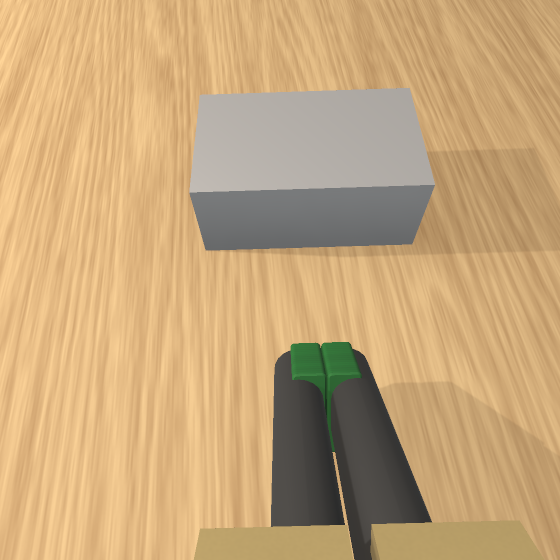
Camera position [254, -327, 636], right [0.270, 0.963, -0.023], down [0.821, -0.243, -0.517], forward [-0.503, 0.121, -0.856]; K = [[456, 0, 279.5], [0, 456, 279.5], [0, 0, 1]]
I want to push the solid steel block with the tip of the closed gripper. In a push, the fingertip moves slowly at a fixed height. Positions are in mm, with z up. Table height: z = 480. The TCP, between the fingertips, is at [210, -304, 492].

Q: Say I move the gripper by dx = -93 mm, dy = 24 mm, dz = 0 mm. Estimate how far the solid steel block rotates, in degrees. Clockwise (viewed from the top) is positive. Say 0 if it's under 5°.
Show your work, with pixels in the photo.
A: The push goes from [320, 378] to [305, 163].
In the photo, it goes mostly up.
The center of mass is at [306, 170]. Projected to the push's height, it's at [306, 179].
The push's line passes through the center of mass.
Pushing up, through the center of mass, slides it with almost no turn.
Answer: 0
